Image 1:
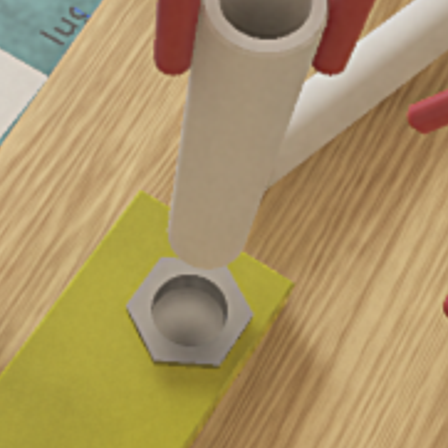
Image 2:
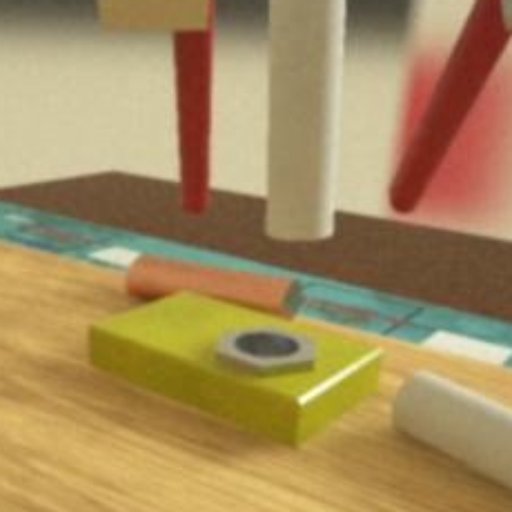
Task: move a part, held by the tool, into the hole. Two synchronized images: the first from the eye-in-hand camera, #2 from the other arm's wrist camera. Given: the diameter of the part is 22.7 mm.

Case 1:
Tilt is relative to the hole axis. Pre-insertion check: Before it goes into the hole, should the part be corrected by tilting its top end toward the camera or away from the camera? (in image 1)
Its top end should be tilted 3.4° away from the camera.
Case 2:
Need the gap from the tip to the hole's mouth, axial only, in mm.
44
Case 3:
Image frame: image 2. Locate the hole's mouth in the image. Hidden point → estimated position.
(266, 344)
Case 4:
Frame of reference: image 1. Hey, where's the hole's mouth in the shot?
(189, 309)
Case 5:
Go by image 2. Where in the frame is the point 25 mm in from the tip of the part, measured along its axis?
(301, 157)
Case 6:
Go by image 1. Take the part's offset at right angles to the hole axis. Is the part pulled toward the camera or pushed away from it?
pushed
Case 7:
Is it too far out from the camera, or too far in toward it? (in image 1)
Too far out from the camera, 8 mm.
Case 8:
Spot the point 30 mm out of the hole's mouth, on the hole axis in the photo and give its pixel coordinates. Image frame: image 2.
(273, 267)
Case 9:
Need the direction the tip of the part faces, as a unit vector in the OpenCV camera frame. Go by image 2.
[0.03, 0.89, 0.45]
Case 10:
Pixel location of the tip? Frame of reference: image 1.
(207, 231)
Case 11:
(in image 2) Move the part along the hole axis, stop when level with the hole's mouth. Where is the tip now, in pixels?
(287, 348)
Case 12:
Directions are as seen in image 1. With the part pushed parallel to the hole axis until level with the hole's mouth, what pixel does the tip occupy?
(196, 287)
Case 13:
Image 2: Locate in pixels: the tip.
(299, 232)
